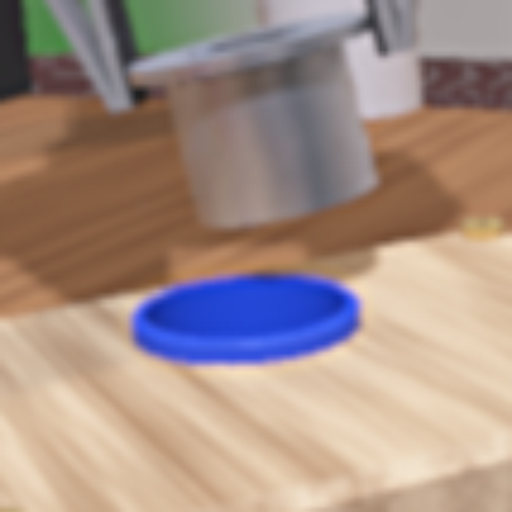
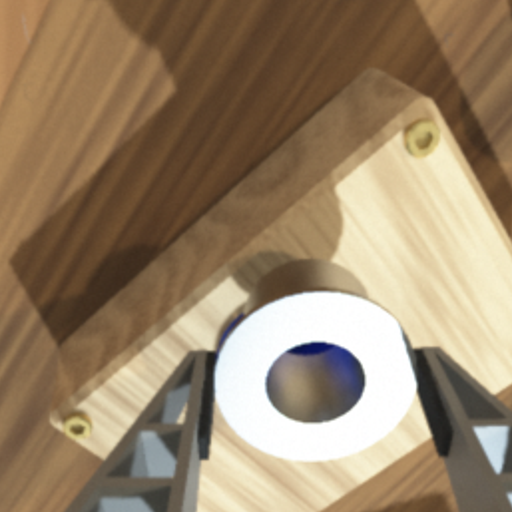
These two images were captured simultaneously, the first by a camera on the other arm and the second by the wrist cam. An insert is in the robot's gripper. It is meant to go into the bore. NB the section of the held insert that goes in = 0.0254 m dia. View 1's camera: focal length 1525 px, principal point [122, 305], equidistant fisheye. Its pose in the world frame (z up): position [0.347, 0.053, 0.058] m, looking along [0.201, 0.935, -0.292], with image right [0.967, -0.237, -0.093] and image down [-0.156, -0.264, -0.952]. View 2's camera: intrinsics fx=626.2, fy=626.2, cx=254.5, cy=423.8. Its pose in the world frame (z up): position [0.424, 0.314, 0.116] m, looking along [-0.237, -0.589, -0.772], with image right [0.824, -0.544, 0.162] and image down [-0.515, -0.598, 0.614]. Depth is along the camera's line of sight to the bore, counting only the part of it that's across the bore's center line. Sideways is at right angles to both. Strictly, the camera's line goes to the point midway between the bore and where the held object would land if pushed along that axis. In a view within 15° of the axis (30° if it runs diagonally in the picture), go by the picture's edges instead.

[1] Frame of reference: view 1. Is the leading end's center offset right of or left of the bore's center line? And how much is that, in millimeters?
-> Right, 6.7 mm
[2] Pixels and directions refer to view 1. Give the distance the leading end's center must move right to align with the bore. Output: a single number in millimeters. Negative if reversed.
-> -6.7
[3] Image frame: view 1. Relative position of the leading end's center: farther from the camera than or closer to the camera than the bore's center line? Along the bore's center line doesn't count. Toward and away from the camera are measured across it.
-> Farther
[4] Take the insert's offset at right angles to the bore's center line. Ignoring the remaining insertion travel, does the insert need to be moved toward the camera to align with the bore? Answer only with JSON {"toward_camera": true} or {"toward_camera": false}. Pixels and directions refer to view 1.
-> {"toward_camera": true}
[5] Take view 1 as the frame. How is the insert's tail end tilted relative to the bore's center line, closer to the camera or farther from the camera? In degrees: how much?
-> Farther, 2.8°
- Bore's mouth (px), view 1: [245, 306]
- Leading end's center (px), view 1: [287, 199]
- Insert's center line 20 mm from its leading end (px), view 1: [254, 61]
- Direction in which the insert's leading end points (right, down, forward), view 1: [0.25, 0.94, 0.23]
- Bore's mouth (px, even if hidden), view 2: [283, 363]
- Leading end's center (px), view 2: [307, 318]
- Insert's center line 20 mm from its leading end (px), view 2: [314, 374]
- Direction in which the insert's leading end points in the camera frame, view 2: [0.01, -0.62, 0.78]
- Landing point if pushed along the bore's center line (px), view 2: [296, 295]
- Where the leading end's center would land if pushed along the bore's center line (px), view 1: [292, 269]
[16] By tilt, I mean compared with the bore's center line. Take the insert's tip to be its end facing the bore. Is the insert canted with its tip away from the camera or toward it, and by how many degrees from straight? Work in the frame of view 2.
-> Tip away from the camera, 3.7°
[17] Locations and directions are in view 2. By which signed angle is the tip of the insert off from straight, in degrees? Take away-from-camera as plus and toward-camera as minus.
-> +3.7°
